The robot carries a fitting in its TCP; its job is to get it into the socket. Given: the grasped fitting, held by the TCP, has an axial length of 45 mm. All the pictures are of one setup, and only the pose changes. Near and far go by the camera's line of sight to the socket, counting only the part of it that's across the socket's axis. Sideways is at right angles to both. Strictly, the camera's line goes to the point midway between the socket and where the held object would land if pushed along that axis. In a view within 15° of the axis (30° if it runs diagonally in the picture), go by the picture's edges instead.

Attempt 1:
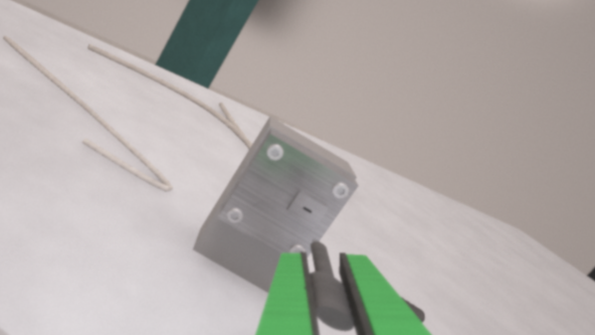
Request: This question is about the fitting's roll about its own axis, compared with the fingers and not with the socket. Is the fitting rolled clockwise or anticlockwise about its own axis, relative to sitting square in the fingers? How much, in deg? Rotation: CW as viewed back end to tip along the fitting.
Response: 30° clockwise

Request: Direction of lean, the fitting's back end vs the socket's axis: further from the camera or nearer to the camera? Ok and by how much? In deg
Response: 0°
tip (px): x=317, y=241
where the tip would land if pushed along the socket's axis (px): x=310, y=211

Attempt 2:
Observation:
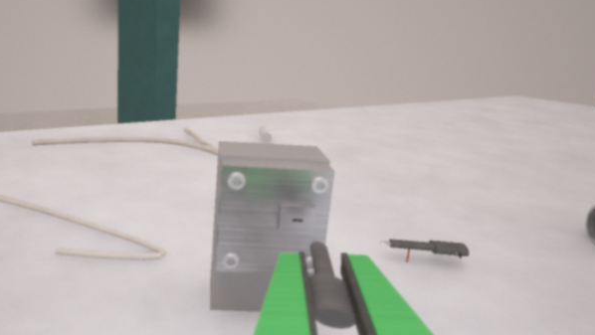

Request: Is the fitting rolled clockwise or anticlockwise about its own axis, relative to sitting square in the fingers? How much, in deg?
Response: 12° clockwise

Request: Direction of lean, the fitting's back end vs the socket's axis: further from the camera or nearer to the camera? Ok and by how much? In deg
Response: 4° nearer
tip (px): x=317, y=241
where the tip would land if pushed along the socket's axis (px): x=310, y=227

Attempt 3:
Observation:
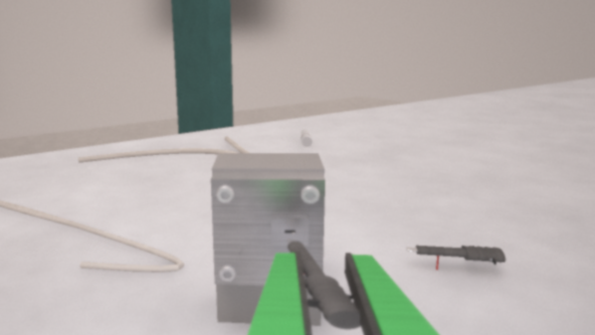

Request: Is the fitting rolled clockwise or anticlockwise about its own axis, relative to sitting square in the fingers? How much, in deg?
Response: 18° clockwise

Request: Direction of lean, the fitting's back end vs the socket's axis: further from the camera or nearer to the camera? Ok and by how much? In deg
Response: 4° further
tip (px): x=290, y=239
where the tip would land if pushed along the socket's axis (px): x=290, y=231

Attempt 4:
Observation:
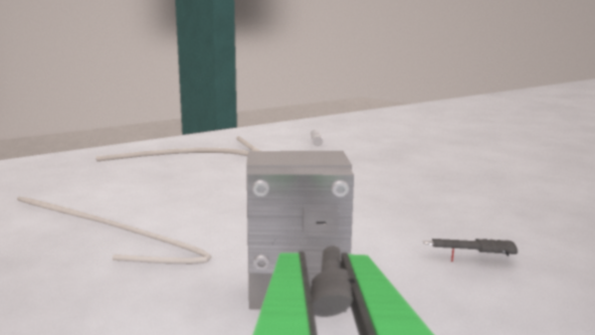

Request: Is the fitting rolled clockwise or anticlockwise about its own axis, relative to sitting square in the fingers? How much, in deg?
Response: 21° anticlockwise

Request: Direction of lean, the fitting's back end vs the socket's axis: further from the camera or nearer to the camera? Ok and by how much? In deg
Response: 9° nearer
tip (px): x=331, y=247
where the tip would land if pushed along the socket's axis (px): x=324, y=223

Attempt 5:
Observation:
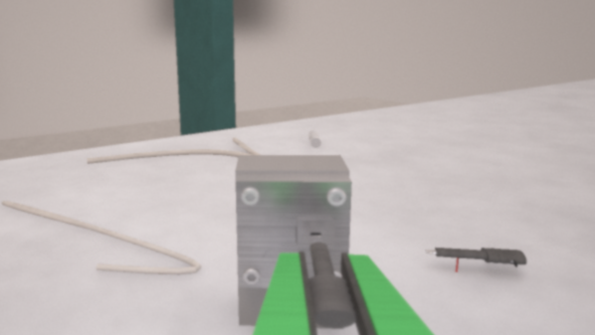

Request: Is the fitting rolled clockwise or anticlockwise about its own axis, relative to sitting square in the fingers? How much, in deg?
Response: 0°

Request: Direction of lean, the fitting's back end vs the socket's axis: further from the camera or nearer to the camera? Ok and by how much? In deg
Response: 0°
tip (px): x=317, y=241
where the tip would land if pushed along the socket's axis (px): x=315, y=234
